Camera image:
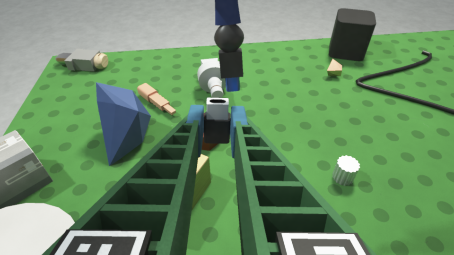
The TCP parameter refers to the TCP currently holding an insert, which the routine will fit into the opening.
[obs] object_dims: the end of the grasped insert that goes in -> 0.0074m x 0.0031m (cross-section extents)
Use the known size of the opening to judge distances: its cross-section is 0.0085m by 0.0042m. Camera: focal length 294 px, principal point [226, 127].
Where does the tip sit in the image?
[233, 90]

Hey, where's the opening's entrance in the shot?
[217, 101]

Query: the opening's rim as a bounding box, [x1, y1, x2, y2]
[209, 99, 225, 103]

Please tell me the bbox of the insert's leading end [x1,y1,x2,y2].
[226, 88, 240, 91]

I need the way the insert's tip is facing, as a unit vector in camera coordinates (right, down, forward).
[0.08, 0.85, 0.52]

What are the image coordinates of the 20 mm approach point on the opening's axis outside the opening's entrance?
[218, 64]

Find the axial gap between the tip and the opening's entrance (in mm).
5.9 mm

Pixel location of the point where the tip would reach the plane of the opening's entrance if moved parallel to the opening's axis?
[232, 100]

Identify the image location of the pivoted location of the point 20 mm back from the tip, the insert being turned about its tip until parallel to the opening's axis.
[235, 52]

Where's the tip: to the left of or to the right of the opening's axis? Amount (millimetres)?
right, 7.9 mm

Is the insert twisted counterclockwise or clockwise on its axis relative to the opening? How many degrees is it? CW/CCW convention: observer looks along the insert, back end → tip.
Can't tell exactly from this view: somewhere between 6 degrees clockwise and 27 degrees counterclockwise. A closer look or another angle would help.

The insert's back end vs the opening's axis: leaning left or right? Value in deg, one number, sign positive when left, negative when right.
7

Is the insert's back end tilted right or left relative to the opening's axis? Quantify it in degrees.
left, 7 degrees

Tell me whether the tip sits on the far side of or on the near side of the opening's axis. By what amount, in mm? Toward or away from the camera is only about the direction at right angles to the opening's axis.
far side, 1.7 mm

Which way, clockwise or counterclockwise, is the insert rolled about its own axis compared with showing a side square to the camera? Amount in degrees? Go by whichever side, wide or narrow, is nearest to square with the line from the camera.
Hard to tell from this view: somewhere between 10 degrees clockwise and 23 degrees counterclockwise. A closer look or another angle would help.
